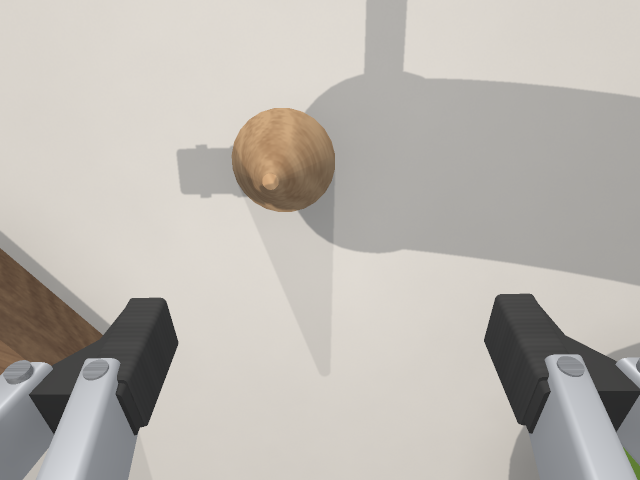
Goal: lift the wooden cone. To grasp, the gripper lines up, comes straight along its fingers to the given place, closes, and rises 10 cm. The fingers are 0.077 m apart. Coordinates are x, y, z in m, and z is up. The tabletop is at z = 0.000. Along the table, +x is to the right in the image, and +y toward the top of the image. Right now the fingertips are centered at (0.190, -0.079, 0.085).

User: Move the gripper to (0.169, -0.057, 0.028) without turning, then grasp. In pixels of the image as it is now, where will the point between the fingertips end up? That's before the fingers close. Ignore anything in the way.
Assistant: (270, 184)

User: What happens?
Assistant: It's held firmly, and lifts cleanly.

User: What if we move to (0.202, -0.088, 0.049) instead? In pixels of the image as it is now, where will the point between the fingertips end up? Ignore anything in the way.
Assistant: (366, 289)

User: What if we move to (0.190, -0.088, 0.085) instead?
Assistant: (331, 350)

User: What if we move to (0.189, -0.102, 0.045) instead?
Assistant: (325, 320)

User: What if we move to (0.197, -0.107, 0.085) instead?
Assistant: (355, 412)
